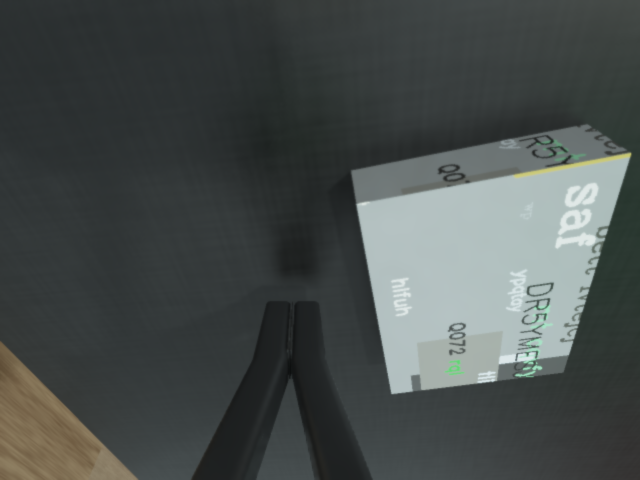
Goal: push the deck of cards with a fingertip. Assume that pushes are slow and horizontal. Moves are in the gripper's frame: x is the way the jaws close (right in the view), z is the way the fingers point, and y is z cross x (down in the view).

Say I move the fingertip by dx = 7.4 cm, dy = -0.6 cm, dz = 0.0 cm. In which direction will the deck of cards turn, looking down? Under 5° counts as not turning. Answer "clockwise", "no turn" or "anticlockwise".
anticlockwise
